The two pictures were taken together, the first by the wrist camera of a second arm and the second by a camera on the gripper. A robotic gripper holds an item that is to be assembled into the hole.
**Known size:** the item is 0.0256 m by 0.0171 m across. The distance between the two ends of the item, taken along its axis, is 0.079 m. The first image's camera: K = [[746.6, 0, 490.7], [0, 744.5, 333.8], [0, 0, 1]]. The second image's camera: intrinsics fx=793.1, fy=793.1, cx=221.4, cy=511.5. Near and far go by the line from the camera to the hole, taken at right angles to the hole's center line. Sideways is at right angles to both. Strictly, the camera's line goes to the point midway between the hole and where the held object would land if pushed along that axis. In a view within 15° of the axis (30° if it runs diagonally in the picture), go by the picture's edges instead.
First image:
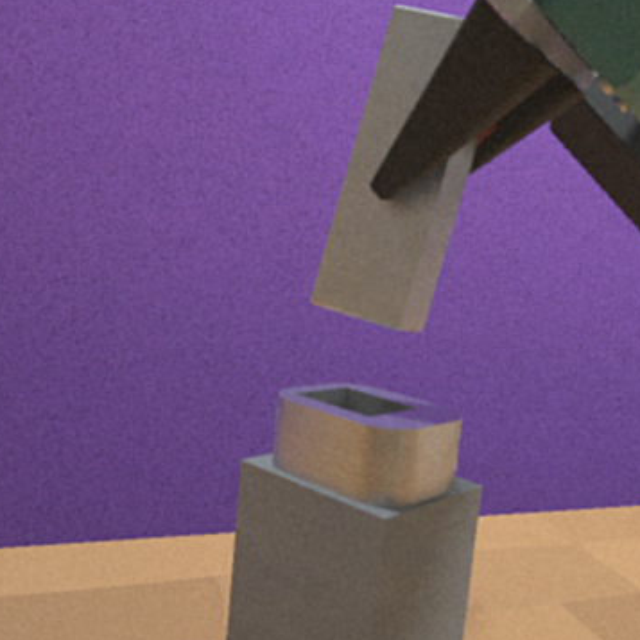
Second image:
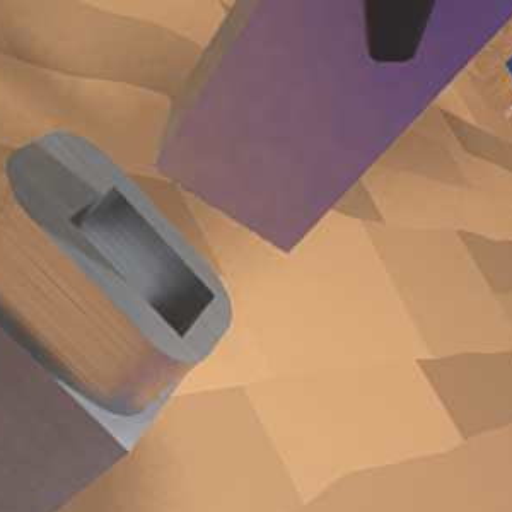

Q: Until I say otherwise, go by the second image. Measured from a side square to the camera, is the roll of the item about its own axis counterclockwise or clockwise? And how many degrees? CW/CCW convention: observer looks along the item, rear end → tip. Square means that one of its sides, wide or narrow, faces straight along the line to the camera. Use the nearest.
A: Counterclockwise, 15°
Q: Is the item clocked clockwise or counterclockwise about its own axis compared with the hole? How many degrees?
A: Counterclockwise, 19°
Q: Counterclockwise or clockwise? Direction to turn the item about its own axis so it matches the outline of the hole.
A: Clockwise
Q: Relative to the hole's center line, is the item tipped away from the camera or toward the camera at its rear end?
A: Toward
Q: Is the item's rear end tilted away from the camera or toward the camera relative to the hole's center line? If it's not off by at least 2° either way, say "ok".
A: Toward
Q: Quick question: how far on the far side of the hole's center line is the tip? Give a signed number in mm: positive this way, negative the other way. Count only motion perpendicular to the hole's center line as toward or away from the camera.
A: -1
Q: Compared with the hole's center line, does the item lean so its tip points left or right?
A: Right
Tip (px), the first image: [367, 318]
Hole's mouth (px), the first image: [357, 401]
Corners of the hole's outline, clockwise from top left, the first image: [294, 393], [346, 387], [419, 408], [369, 417]
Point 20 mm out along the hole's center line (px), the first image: [364, 326]
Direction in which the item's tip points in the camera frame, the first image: [-0.28, 0.96, 0.04]
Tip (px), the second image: [227, 182]
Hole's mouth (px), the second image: [147, 260]
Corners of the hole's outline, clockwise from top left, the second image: [68, 218], [114, 185], [215, 296], [181, 338]
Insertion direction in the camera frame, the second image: [-0.66, 0.43, 0.62]
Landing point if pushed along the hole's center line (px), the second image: [147, 265]
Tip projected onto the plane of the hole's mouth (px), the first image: [358, 400]
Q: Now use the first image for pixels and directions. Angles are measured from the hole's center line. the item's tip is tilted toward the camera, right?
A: yes
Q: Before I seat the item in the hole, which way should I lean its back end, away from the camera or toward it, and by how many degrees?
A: Toward the camera, by 3 degrees.
